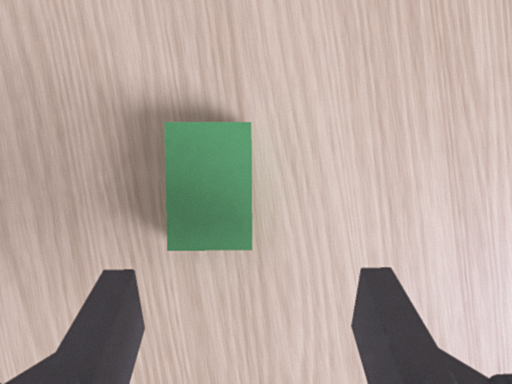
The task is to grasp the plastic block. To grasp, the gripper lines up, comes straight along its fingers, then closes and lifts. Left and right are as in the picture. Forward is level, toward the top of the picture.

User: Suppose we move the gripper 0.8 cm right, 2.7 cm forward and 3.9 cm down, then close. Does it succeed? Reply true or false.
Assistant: false

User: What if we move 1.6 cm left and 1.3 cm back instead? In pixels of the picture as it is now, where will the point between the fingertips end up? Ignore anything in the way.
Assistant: [189, 347]

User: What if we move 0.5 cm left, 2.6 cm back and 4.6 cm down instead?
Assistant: [235, 325]

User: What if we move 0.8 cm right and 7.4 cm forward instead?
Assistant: [277, 19]

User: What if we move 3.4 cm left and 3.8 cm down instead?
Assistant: [154, 265]

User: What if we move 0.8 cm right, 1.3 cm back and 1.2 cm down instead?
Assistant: [273, 327]

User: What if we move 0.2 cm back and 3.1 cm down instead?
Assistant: [248, 276]
